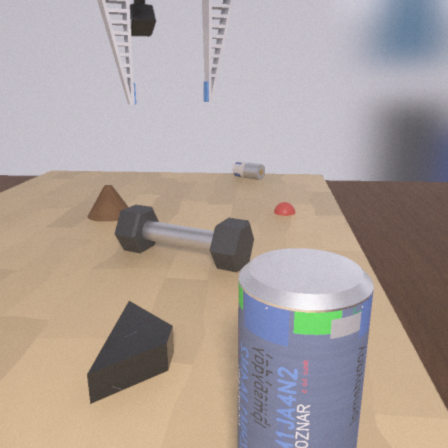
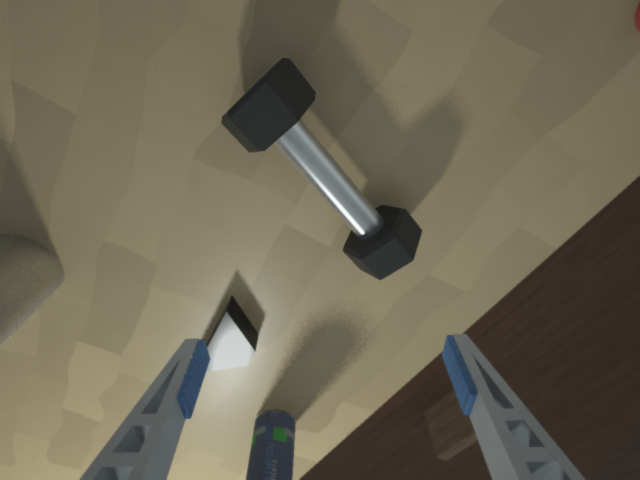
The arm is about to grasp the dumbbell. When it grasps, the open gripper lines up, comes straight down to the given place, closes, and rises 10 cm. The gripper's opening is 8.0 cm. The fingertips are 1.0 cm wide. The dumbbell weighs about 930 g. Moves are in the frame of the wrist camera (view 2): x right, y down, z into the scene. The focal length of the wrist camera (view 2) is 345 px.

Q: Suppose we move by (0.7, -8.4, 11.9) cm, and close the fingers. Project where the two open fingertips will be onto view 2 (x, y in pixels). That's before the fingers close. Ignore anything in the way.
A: (273, 171) and (390, 168)

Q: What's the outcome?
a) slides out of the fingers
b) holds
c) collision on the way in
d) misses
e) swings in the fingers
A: a
